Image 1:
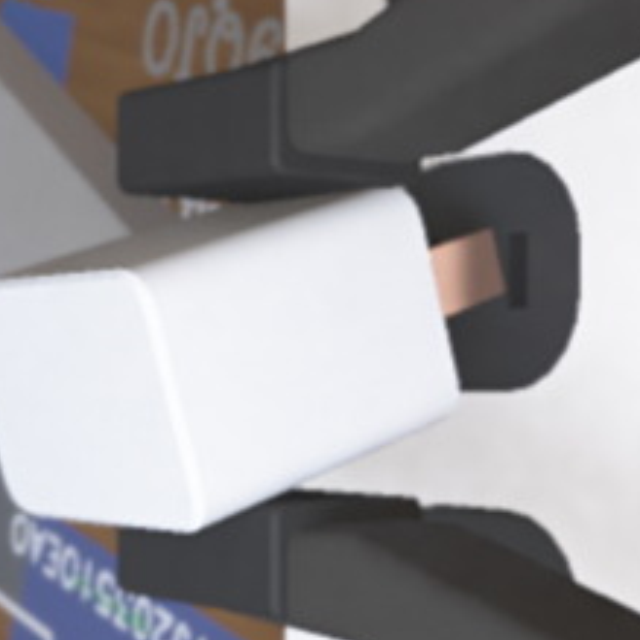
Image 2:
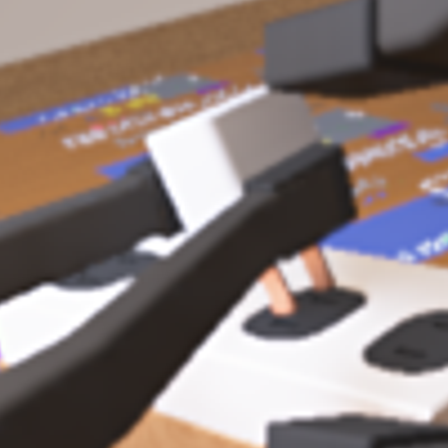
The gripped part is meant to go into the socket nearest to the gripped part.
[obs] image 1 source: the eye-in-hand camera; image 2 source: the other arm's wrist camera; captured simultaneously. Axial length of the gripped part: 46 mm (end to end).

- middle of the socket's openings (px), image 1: (473, 273)
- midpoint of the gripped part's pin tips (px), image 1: (448, 263)
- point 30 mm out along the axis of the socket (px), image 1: (225, 262)
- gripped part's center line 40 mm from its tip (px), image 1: (124, 383)
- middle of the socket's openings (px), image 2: (304, 312)
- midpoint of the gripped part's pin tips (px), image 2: (307, 300)
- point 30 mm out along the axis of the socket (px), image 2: (280, 184)
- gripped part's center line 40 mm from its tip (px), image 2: (232, 132)
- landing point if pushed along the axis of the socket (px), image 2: (309, 312)
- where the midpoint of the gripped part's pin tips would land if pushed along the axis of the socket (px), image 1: (469, 264)
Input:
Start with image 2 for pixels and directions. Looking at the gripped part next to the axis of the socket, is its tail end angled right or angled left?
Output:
left
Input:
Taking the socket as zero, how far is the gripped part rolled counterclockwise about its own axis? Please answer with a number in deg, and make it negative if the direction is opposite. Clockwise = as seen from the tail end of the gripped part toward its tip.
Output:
0
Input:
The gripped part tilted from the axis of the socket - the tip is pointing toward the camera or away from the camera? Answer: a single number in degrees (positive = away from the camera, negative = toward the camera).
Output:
-11
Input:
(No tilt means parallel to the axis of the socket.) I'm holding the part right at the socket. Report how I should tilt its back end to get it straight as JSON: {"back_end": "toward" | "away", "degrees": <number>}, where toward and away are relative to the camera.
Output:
{"back_end": "toward", "degrees": 11}
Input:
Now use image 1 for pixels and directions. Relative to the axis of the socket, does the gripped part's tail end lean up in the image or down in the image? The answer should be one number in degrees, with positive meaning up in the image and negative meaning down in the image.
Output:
-17
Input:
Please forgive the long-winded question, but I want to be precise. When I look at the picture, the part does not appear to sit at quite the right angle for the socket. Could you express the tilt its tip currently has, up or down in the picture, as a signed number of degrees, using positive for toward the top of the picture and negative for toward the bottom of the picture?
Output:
+17°
